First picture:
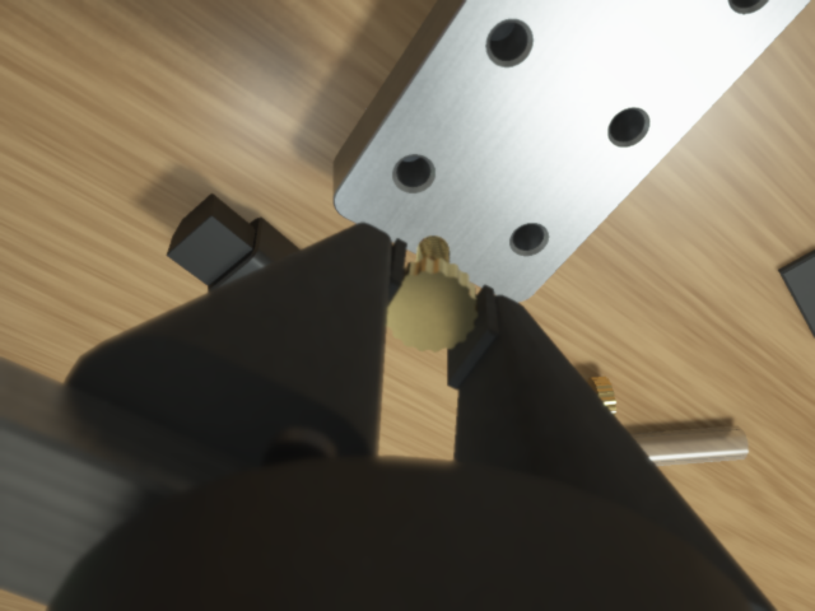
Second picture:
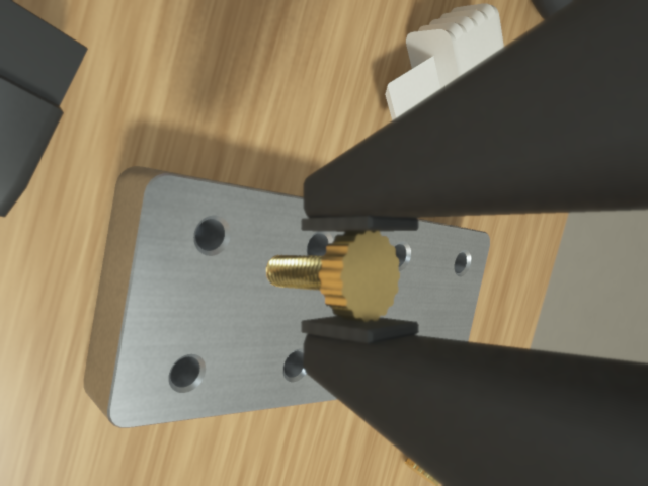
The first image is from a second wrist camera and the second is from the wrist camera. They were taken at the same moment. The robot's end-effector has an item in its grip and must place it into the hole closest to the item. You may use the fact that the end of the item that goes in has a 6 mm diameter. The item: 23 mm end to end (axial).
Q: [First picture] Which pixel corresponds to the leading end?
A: (433, 249)
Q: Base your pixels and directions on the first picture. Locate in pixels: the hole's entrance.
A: (413, 174)
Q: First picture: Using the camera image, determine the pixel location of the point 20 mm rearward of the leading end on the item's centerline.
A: (430, 304)
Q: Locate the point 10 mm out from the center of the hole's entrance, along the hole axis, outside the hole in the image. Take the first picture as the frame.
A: (418, 198)
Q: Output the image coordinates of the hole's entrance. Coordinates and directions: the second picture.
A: (212, 235)
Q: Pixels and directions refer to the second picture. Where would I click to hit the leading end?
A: (277, 270)
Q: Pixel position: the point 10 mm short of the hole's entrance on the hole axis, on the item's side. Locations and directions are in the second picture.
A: (236, 244)
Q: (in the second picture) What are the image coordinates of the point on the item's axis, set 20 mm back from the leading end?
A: (359, 275)
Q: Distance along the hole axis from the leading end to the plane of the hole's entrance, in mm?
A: 25.9 mm
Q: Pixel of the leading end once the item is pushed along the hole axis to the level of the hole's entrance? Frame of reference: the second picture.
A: (209, 243)
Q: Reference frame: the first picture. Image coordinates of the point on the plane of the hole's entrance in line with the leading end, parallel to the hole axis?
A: (419, 179)
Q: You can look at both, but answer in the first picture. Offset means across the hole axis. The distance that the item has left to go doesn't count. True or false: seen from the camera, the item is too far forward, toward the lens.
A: False
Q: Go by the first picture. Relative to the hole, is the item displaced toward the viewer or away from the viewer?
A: Away from the viewer
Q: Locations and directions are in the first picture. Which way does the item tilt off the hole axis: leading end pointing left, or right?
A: right
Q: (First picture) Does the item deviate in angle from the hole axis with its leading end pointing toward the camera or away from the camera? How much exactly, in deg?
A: away, 10°
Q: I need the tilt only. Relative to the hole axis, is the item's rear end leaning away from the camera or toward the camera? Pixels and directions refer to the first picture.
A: toward
